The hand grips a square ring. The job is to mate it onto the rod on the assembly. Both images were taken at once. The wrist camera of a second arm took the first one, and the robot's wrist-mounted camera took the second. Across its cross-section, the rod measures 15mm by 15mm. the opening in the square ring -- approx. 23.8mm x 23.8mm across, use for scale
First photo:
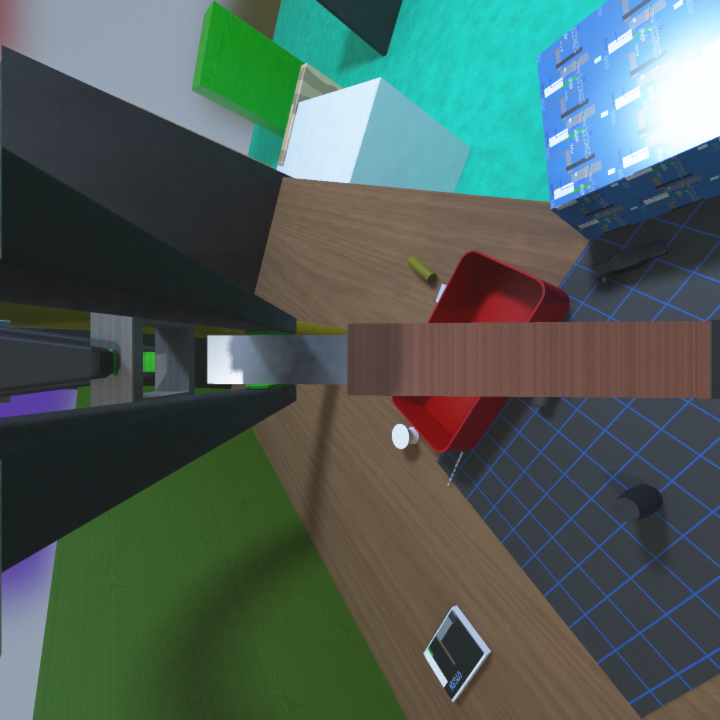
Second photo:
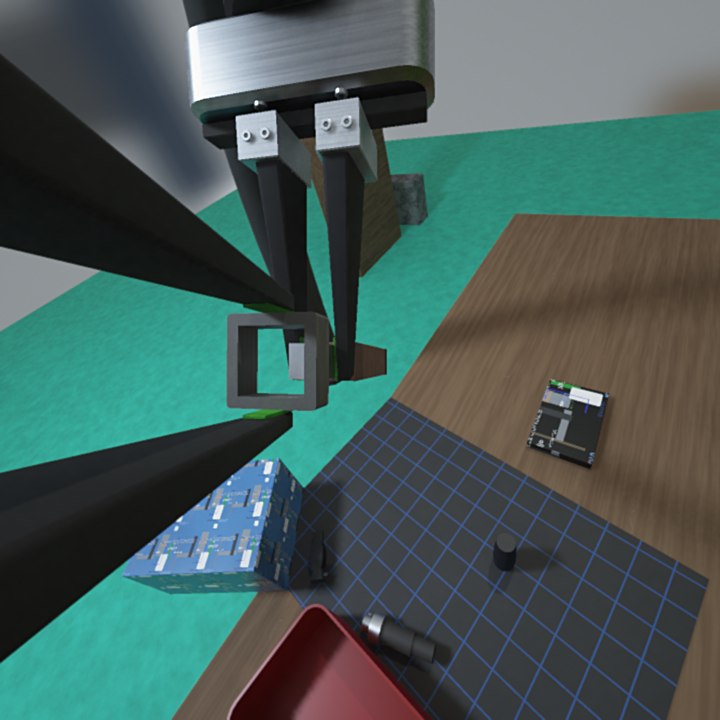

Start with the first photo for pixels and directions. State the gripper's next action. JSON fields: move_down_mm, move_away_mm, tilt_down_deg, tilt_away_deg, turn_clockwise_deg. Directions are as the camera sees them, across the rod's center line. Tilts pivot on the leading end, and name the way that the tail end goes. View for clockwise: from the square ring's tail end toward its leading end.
{"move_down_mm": 0.0, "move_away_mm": 0.0, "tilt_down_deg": 0, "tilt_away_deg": 0, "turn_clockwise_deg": 0}
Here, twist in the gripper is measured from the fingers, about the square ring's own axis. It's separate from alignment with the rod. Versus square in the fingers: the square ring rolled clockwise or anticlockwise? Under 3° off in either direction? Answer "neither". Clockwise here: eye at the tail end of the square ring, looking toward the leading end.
neither
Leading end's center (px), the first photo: [168, 359]
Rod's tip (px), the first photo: [219, 359]
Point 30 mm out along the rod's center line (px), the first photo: [134, 359]
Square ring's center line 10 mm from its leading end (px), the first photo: [140, 359]
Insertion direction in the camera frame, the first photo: [1.00, 0.00, -0.08]
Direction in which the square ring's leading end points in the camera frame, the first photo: [1.00, 0.00, -0.08]
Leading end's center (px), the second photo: [287, 361]
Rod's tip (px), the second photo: [305, 361]
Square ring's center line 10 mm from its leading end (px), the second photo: [274, 361]
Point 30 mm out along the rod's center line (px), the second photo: [271, 361]
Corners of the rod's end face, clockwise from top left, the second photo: [289, 343], [323, 343], [323, 379], [288, 379]
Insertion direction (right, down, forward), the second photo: [0.20, 0.01, 0.98]
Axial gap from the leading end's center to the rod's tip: 17.9 mm
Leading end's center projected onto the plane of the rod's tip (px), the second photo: [305, 361]
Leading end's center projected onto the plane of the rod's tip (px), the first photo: [219, 359]
